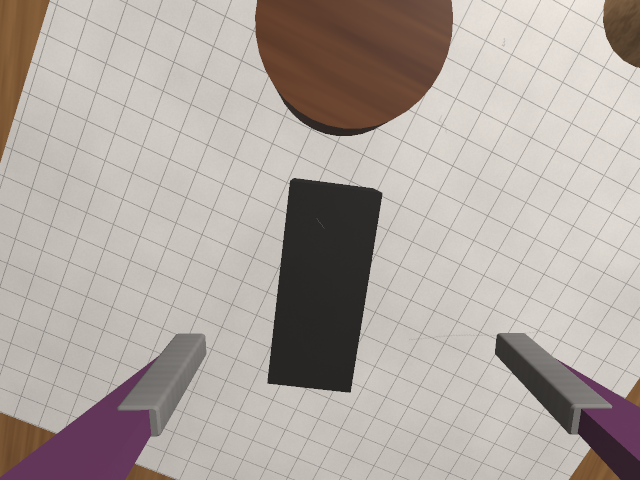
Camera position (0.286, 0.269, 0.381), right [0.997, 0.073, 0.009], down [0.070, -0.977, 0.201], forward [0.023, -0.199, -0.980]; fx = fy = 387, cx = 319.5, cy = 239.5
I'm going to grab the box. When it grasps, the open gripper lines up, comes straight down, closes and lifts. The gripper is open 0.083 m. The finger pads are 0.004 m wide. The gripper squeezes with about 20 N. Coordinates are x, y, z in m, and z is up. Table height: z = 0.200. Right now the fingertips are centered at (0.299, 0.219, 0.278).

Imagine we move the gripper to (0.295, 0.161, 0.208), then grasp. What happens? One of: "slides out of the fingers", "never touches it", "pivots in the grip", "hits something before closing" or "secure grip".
never touches it

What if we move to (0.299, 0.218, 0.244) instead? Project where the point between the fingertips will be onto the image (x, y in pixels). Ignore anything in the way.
(343, 303)

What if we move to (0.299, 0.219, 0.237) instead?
(341, 295)

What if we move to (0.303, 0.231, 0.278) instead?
(369, 303)

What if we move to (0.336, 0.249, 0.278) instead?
(495, 251)
